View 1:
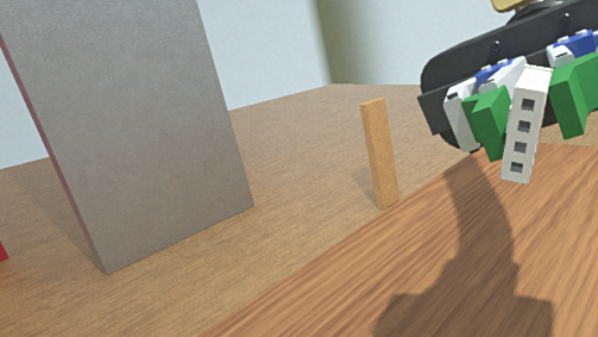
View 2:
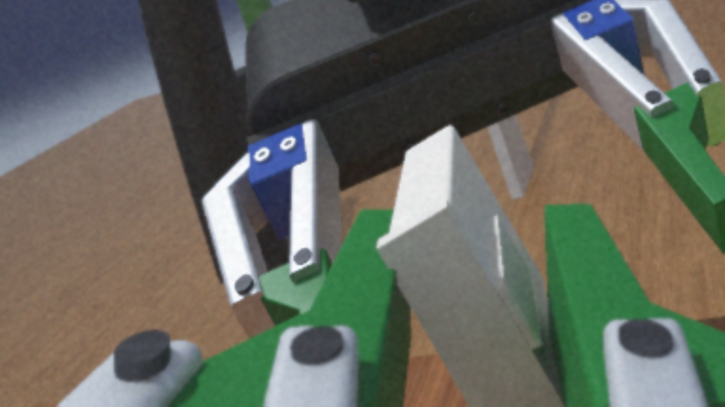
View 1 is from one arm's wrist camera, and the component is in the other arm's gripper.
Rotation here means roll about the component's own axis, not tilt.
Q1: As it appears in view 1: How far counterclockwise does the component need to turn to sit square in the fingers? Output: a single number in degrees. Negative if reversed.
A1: 29
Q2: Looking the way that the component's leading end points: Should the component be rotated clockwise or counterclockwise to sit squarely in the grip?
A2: clockwise
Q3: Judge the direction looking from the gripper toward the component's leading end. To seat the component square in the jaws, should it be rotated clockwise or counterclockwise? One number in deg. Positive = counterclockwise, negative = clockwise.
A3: -29
